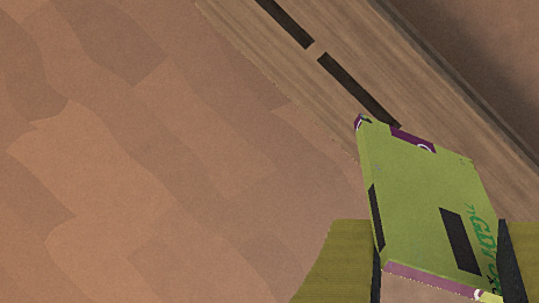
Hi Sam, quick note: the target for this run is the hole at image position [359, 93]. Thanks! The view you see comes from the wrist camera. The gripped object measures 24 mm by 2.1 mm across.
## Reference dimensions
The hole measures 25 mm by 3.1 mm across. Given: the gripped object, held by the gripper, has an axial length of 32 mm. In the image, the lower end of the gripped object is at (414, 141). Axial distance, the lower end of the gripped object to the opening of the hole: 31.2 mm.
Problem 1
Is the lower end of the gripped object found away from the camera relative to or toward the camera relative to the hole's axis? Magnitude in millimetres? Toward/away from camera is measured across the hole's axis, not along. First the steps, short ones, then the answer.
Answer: Leading end at (414, 141), hole at (359, 93)
Gap along the axis ≈ 31.2 mm
Pushed straight in, it lands at (412, 79)
Its miss has a component of 17.7 px toward the camera
Scale that way ≈ 4.14 px/mm
Offset = 17.7 / 4.14 = 4.3 mm
So: Toward, 4.3 mm
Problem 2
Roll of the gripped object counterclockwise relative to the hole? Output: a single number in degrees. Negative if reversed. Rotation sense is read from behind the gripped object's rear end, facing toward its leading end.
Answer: 15
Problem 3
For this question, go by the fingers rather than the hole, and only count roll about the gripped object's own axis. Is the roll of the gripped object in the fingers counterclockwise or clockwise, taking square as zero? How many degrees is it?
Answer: Clockwise, 31°
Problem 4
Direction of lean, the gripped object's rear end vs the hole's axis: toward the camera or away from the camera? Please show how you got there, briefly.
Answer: Leading end at (414, 141)
30 mm back along its center line: (457, 277)
If it were straight, that would be at (419, 244)
The difference has a component of 35.1 px away from the camera
At about 6.74 px/mm, that's 35.1 / 6.74 = 5.2 mm
Its rear end leans asin(5.2 / 30) = 10° that way, so its leading end points toward the camera
So: Away
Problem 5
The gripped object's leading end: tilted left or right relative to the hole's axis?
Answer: Left
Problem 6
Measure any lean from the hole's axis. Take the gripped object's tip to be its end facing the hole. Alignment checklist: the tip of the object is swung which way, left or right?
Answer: left
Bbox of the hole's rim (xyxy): [316, 51, 402, 134]
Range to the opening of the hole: 14.2 cm
